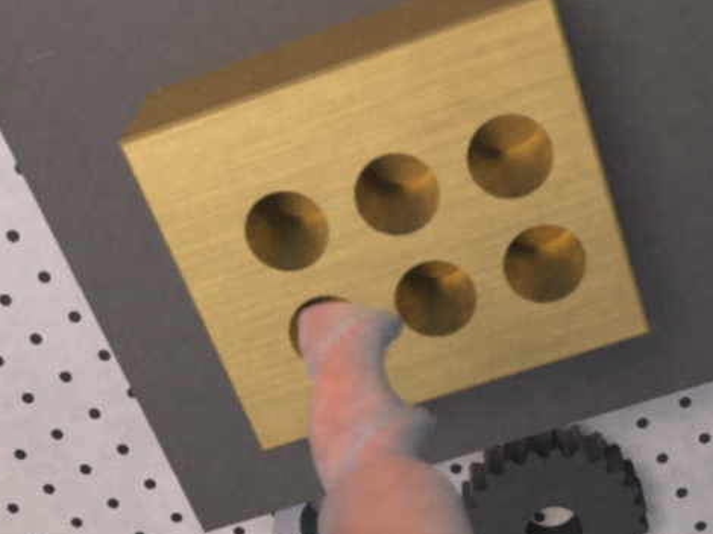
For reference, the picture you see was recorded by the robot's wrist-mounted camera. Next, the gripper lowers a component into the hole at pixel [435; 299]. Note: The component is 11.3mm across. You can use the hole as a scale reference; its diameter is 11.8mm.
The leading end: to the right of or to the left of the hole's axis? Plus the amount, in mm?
Left, 10.4 mm
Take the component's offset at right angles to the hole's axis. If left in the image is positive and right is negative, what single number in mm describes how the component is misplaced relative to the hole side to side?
+10.4 mm
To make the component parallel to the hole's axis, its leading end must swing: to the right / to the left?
Right
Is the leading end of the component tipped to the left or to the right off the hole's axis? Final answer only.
Left
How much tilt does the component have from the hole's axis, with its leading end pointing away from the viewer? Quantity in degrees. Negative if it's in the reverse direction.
7
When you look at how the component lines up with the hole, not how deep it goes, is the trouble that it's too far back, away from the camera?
No
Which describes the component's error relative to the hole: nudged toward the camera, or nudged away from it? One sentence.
It's nudged toward the camera.
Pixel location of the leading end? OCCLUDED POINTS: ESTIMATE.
(349, 325)
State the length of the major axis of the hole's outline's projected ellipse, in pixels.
82 px
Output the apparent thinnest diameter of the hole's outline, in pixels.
76 px
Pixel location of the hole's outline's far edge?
(432, 337)
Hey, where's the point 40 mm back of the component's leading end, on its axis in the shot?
(380, 470)
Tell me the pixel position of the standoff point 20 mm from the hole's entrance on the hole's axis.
(435, 360)
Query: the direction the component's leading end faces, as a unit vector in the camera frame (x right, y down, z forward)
[-0.12, -0.41, 0.90]
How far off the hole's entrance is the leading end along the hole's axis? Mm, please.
44.5 mm
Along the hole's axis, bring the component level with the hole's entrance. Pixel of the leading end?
(367, 191)
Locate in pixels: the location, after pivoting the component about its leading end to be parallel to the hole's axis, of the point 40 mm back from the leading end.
(324, 519)
